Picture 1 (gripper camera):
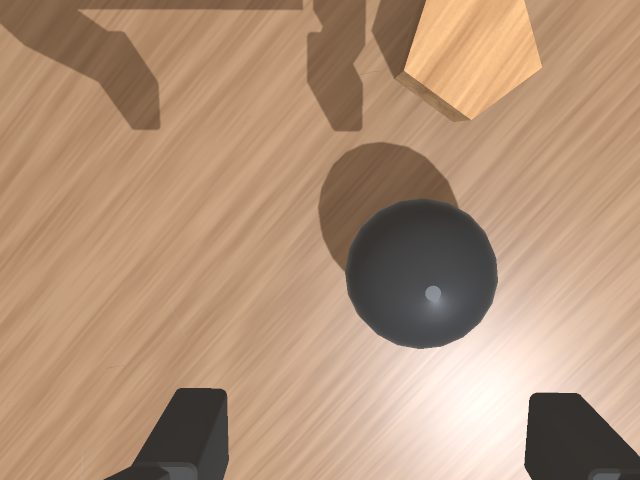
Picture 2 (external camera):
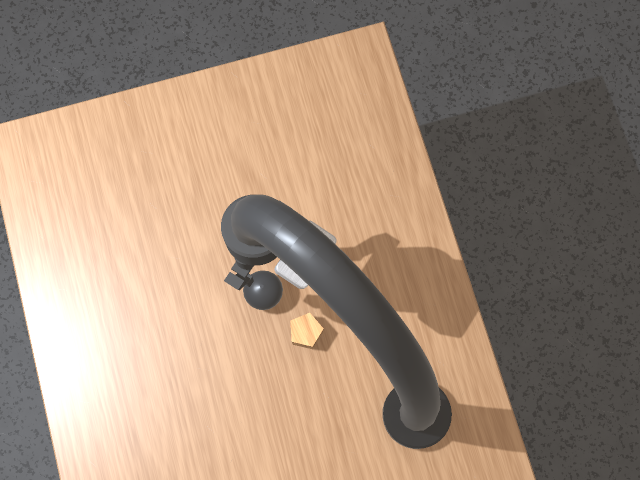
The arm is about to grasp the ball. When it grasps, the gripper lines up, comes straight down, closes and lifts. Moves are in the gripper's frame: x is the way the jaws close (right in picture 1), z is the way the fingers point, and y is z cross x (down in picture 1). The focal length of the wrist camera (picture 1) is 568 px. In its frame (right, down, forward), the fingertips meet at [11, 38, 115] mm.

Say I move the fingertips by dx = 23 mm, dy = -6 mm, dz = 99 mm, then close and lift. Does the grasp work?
Yes.

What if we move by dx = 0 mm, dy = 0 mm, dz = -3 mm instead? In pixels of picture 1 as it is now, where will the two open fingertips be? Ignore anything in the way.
[226, 433] and [530, 438]

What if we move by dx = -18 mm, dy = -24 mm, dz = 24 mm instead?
[169, 282] and [423, 285]

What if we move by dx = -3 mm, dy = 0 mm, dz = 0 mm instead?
[211, 427] and [508, 431]
